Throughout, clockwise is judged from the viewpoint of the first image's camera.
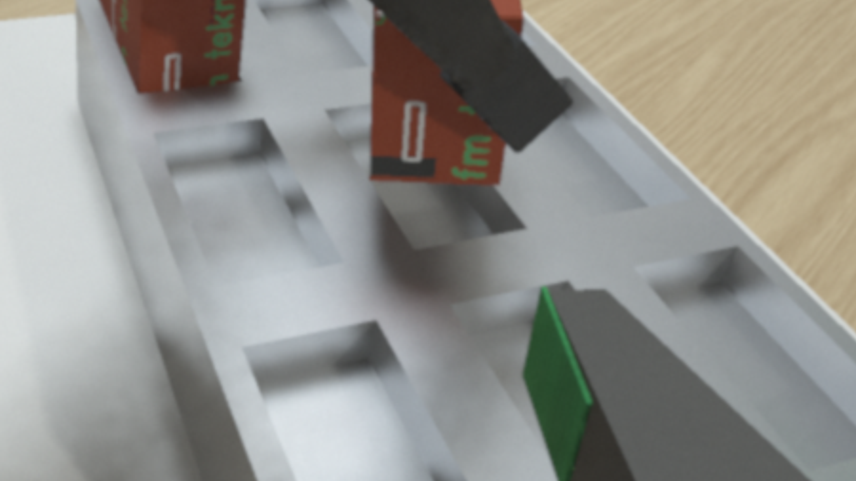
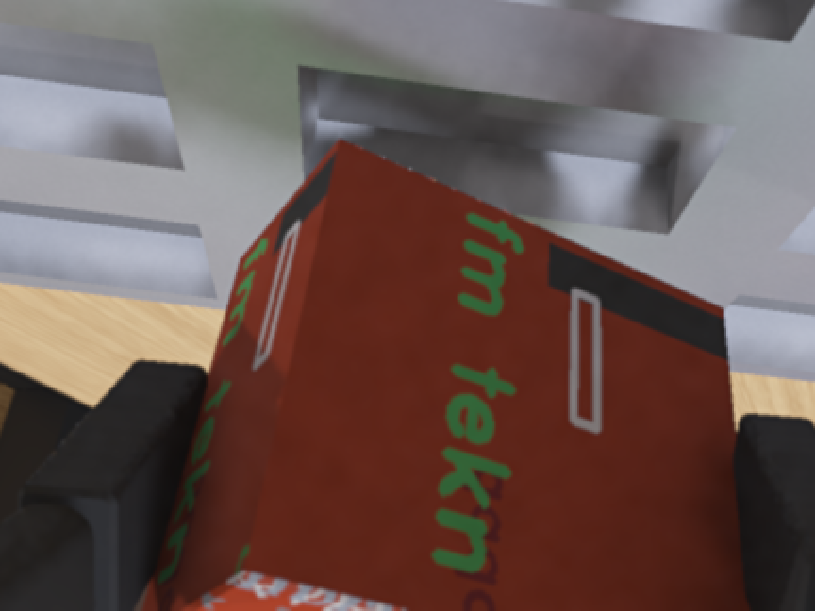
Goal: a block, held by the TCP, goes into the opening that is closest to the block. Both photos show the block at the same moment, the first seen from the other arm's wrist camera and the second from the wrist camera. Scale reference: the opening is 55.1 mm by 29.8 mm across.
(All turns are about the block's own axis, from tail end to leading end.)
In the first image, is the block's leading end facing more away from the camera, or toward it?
Away
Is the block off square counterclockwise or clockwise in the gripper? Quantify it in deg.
Clockwise, 29.6°
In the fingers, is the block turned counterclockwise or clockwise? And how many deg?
Clockwise, 29.6°
